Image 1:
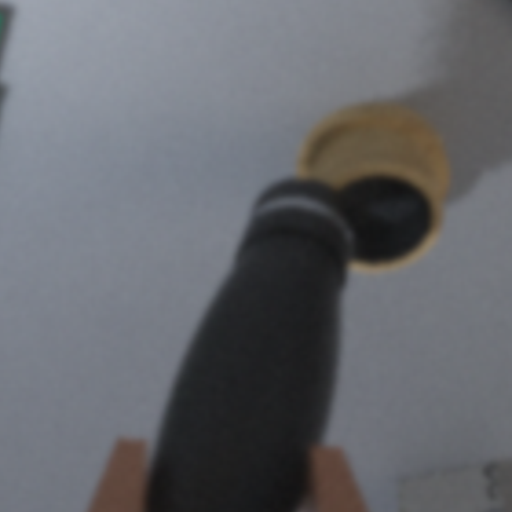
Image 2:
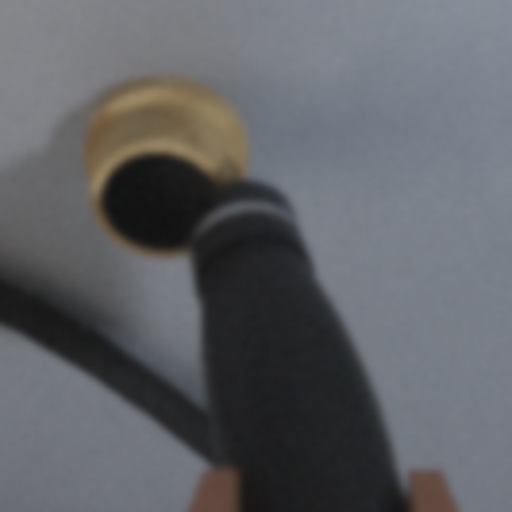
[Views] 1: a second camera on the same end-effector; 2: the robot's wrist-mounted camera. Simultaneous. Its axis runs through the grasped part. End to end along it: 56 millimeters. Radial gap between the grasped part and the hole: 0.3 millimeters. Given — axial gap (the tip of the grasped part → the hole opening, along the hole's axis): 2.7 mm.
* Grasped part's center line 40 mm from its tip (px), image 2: [308, 461]
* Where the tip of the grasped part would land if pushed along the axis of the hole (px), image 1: [305, 207]
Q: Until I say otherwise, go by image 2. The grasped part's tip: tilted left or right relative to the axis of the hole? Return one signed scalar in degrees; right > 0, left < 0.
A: -9
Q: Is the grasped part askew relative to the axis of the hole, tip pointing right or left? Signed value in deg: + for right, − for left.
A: -9
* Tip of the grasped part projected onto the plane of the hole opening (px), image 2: [239, 212]
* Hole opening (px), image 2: [160, 203]
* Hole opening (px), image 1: [377, 221]
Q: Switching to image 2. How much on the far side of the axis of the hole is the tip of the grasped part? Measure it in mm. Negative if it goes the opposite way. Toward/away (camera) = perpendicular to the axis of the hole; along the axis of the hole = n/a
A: +0.4
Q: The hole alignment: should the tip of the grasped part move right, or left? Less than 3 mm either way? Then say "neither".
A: Left
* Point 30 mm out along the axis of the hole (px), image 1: [393, 376]
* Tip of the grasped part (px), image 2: [239, 224]
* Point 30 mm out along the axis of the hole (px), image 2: [141, 366]
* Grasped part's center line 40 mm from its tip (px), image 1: [239, 439]
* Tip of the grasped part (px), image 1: [305, 219]
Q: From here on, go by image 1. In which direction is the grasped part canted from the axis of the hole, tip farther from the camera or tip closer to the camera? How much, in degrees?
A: Farther, 1°
